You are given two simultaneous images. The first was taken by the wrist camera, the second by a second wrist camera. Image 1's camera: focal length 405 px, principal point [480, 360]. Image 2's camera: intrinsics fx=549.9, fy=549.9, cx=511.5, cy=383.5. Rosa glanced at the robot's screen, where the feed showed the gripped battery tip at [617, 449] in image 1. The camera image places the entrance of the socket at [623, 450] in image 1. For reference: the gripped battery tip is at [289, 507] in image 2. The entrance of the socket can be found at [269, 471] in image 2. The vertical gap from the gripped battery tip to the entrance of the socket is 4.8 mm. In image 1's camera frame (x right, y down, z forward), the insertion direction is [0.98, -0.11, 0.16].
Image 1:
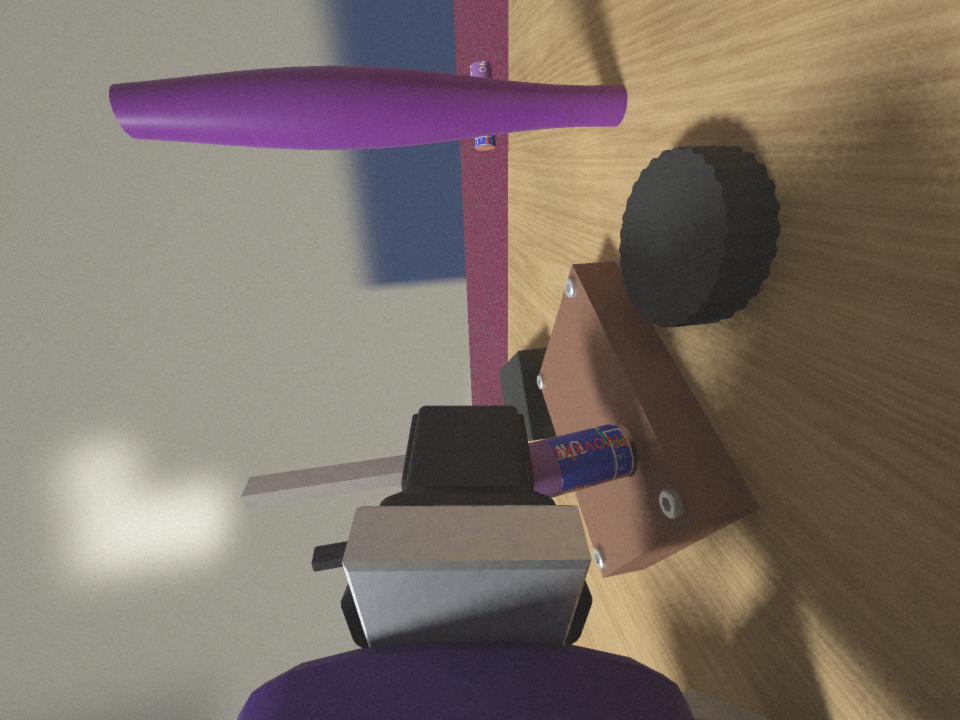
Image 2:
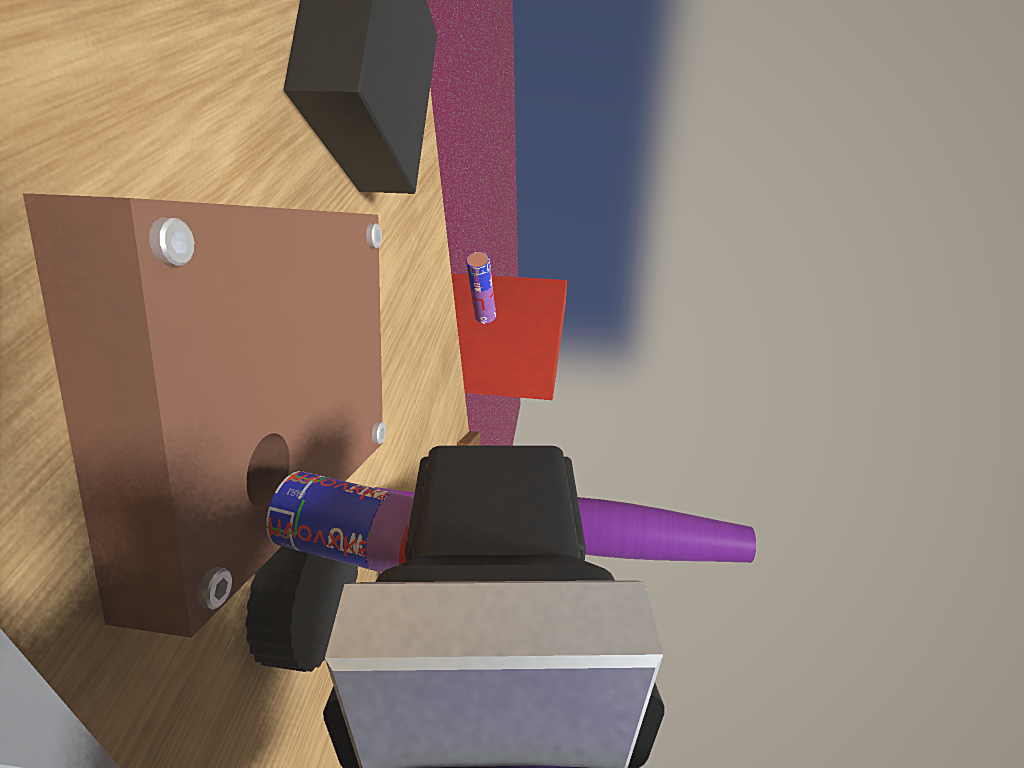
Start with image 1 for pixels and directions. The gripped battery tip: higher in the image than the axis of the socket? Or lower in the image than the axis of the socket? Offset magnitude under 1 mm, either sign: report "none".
none

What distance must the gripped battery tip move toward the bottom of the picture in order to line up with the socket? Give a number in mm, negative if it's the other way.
0
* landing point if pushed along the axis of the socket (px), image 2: [265, 504]
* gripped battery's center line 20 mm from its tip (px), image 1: [550, 467]
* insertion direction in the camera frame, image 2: [-0.99, -0.08, 0.12]
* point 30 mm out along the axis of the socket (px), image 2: [417, 487]

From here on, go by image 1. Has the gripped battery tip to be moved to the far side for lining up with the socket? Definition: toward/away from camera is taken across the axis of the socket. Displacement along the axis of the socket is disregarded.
yes

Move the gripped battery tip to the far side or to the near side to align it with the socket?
far side
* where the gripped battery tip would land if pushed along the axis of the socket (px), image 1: [634, 447]

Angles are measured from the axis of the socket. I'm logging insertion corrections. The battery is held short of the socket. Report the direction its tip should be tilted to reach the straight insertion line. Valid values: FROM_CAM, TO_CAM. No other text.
TO_CAM

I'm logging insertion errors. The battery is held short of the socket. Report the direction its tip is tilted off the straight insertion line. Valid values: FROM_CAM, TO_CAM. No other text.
FROM_CAM
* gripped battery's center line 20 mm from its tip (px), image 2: [383, 530]

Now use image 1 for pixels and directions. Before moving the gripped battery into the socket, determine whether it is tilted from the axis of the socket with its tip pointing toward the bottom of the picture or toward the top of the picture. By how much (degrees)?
up, 5 degrees

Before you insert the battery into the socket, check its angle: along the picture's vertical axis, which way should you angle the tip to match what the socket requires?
Down
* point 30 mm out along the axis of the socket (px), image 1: [522, 465]

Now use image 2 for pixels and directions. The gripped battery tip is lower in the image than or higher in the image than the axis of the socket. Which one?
lower

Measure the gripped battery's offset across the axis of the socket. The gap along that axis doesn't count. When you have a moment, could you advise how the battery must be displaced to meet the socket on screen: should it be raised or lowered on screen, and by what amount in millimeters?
Raised, 6 mm
